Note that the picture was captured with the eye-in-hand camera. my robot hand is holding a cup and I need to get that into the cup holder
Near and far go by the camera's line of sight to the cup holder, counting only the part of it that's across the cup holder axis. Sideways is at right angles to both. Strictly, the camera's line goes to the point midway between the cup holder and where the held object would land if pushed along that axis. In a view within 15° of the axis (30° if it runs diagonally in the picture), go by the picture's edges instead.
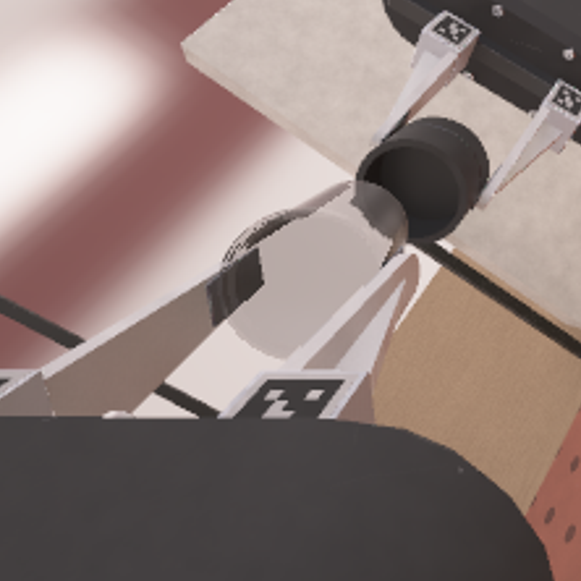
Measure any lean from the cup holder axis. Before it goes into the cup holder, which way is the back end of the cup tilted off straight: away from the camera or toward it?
The back end is tilted 9° toward the camera.
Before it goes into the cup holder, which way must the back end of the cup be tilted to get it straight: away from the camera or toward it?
The back end must be tilted 9° away from the camera.
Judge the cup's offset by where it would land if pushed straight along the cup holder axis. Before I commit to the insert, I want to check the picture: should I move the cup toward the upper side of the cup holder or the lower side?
Move it toward the lower side in the picture.
